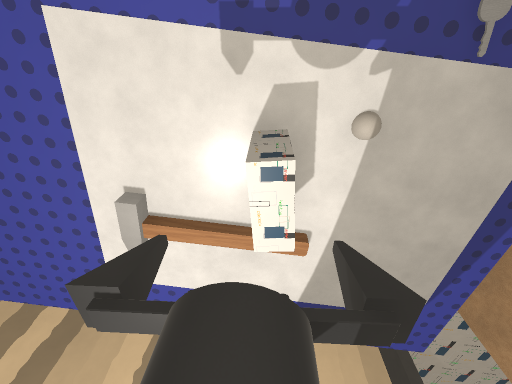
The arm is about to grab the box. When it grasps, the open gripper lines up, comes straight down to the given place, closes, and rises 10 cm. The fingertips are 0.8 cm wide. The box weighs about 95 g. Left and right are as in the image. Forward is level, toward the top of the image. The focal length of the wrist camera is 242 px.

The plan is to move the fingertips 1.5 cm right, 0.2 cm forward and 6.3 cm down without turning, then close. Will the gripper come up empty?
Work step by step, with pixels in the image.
Open fingertips: [212, 188] and [335, 191]
Their height above the table: 10.5 cm
Way in: clear.
Between the pads: nothing. They close 0.6 cm short of it.
Answer: Yes.

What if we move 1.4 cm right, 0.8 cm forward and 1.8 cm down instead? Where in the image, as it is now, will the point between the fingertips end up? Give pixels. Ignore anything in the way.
[273, 214]

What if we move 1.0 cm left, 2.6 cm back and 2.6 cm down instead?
[238, 245]
